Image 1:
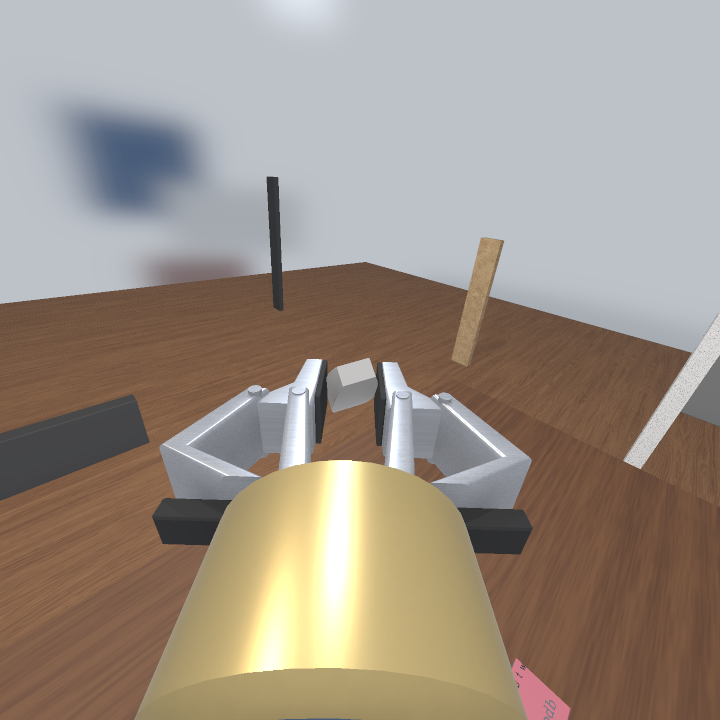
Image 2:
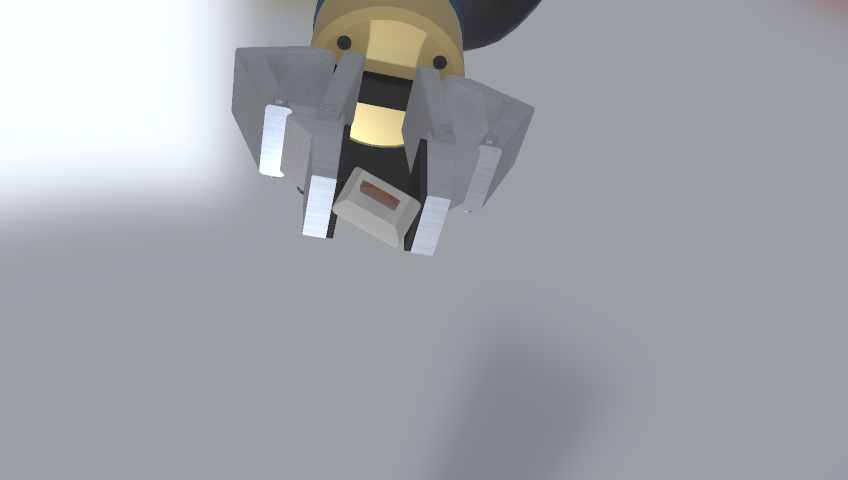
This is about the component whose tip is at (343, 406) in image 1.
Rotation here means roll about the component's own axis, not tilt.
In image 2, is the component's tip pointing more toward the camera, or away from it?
toward
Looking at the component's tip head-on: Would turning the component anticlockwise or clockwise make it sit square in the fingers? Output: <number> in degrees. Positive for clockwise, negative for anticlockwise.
-20
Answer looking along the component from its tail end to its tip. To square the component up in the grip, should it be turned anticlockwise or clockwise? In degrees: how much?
20° clockwise
